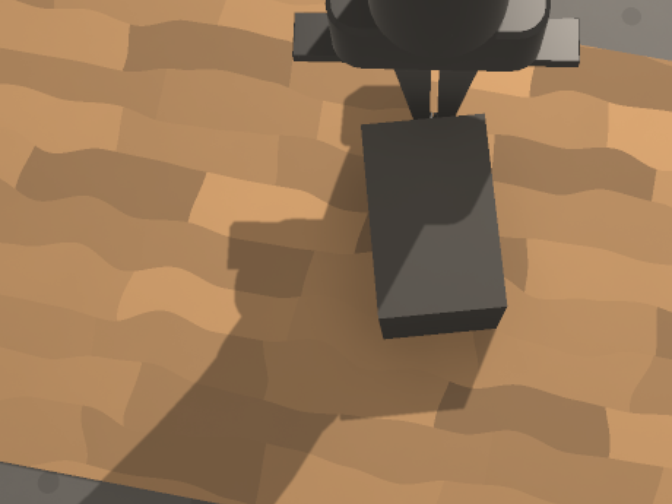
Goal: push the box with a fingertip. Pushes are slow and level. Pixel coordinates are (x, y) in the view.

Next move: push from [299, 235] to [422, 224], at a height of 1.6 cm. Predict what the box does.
It slides, and turns clockwise by about 15° (seen from above).

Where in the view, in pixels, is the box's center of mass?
[431, 231]

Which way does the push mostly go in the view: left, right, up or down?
right
